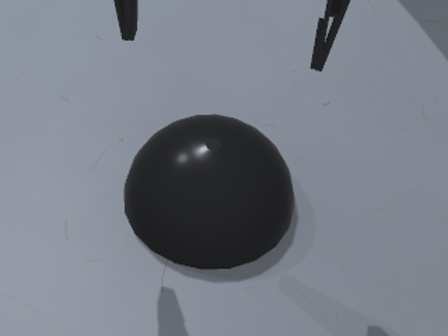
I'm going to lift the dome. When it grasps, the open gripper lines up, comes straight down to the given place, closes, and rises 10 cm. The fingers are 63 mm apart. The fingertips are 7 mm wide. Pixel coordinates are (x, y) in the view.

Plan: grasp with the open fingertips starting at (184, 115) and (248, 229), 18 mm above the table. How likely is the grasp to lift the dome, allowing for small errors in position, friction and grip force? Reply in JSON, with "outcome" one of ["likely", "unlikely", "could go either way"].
{"outcome": "could go either way"}
